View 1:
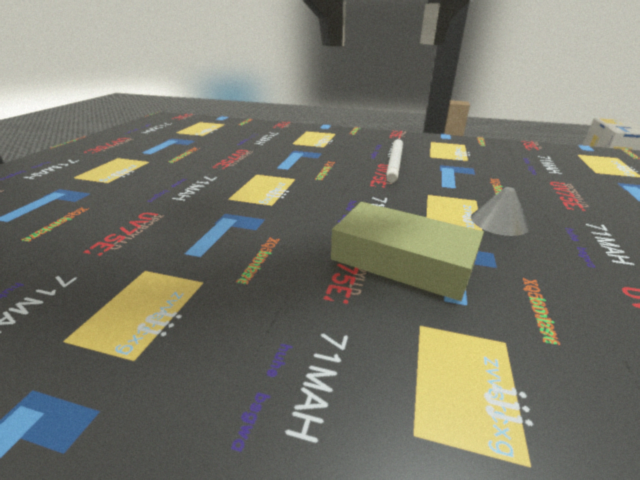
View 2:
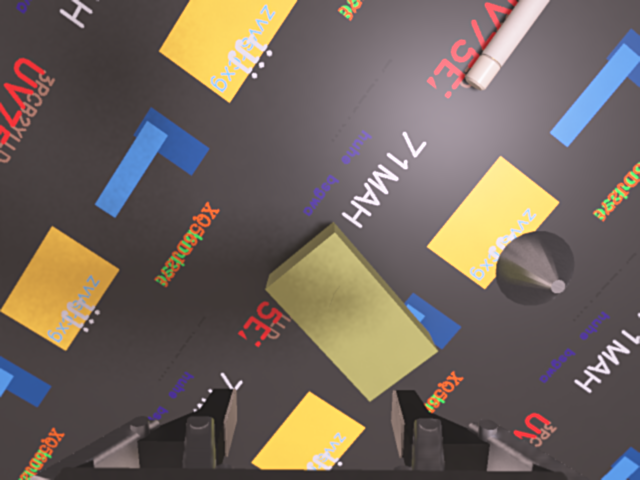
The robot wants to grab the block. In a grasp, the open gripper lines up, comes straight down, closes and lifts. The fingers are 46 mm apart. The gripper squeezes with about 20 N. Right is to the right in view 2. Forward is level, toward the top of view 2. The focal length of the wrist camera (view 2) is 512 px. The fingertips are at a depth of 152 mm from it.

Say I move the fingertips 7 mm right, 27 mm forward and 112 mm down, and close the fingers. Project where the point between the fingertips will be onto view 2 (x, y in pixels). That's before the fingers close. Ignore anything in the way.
[329, 227]

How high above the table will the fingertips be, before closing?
7 mm

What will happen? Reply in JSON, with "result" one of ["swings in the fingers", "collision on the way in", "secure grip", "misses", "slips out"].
{"result": "slips out"}

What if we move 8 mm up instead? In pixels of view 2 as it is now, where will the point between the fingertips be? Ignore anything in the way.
[314, 421]

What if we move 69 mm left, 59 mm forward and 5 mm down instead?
[64, 204]

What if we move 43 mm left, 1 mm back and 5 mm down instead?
[174, 397]

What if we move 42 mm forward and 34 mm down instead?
[314, 238]

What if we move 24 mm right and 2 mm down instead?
[393, 401]

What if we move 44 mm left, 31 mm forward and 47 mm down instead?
[197, 258]

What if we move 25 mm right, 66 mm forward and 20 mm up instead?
[423, 195]
